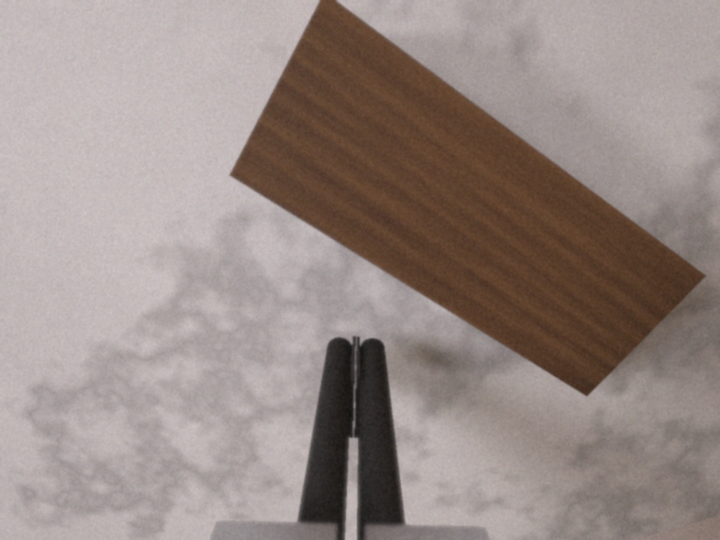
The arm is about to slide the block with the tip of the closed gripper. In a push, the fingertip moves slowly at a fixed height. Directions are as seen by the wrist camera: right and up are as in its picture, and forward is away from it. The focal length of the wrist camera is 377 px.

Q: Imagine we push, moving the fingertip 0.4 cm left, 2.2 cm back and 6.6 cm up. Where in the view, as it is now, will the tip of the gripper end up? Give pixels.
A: (340, 141)

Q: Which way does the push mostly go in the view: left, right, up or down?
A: up

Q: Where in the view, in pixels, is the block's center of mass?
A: (461, 216)

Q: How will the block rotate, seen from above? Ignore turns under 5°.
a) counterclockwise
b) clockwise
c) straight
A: b

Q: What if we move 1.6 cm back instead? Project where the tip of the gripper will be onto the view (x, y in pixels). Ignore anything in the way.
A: (354, 377)

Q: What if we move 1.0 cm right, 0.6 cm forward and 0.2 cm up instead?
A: (385, 355)

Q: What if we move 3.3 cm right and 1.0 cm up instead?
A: (454, 334)

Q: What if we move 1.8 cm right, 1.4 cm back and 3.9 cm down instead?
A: (418, 509)

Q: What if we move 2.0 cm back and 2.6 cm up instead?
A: (354, 287)
